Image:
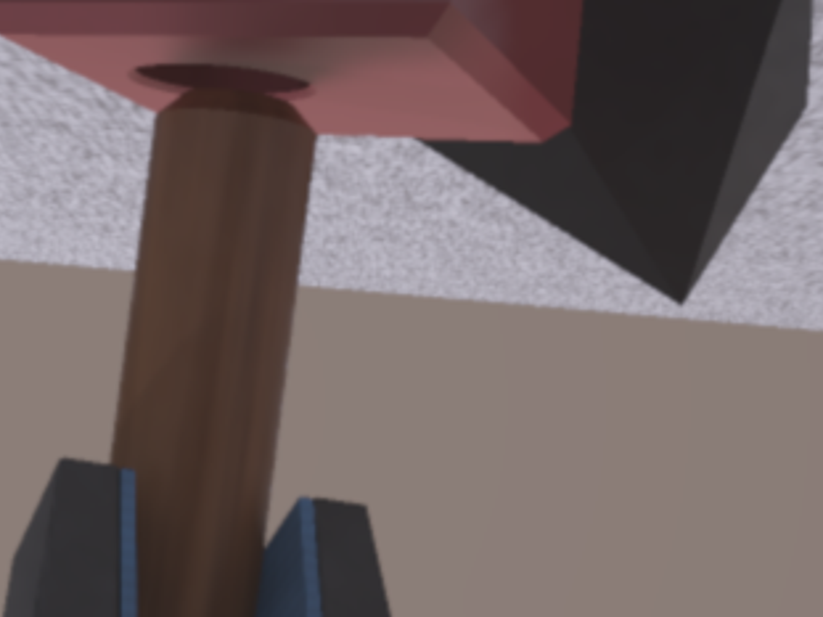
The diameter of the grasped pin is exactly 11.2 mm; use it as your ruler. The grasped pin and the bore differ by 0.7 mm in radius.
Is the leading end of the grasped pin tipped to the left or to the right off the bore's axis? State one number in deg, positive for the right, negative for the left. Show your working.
Leading end at x=239, y=100
30 mm back along its center line: x=182, y=536
If it were straight, that would be at x=196, y=537
The difference has a component of 14.1 px to the left
At about 14.68 px/mm, that's 14.1 / 14.68 = 1.0 mm
Its rear end leans asin(1.0 / 30) = 2° that way, so its leading end points to the right
=> 2

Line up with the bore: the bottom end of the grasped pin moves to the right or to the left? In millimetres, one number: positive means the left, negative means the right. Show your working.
Leading end at x=239, y=100, bore at x=221, y=83
Gap along the axis ≈ 2.0 mm
Pushed straight in, it lands at x=241, y=72
Its miss has a component of 18.9 px to the right
Scale that way ≈ 14.36 px/mm
Offset = 18.9 / 14.36 = 1.3 mm
=> 1.3

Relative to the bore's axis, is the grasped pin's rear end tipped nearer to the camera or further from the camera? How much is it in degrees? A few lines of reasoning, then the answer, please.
If it were straight, the grasped pin would be seen about 80° from end-on
It's seen about 79° from end-on
Its rear end leans 80 - 79 = 1° nearer to the camera, so its leading end points further from the camera
=> nearer, 1°

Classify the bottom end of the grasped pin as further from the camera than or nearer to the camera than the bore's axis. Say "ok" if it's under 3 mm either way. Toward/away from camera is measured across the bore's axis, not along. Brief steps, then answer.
Leading end at x=239, y=100, bore at x=221, y=83
Gap along the axis ≈ 2.0 mm
Pushed straight in, it lands at x=241, y=72
Its miss has a component of 12.8 px nearer to the camera
Scale that way ≈ 2.66 px/mm
Offset = 12.8 / 2.66 = 4.8 mm
=> nearer
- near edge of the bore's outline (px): x=222, y=66
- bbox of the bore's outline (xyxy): [133, 64, 310, 100]
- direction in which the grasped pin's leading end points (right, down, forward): [0.13, -0.99, 0.02]
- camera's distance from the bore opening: 13.6 cm
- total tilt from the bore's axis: 2°
